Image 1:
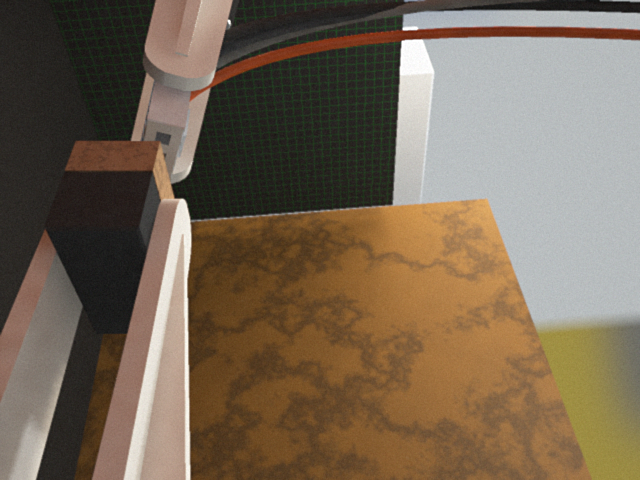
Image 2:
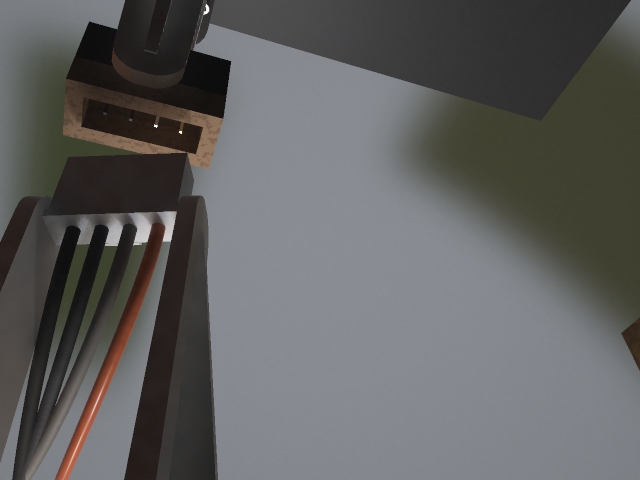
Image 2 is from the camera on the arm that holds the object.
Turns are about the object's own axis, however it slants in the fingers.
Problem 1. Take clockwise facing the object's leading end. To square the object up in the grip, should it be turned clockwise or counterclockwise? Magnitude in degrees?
Counterclockwise, 2°
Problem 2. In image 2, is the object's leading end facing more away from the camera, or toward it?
Away
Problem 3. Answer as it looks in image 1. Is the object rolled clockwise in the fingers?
Yes
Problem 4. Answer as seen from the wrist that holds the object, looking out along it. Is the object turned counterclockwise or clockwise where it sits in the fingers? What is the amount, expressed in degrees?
Counterclockwise, 2°
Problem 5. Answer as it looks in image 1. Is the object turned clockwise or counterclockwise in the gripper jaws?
Clockwise
